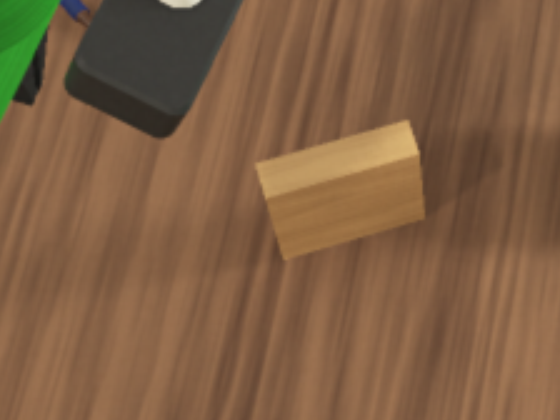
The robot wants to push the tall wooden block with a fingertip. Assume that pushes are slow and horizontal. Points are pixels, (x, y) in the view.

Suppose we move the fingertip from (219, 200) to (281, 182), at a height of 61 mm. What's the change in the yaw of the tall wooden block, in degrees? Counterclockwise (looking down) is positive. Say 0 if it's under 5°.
0
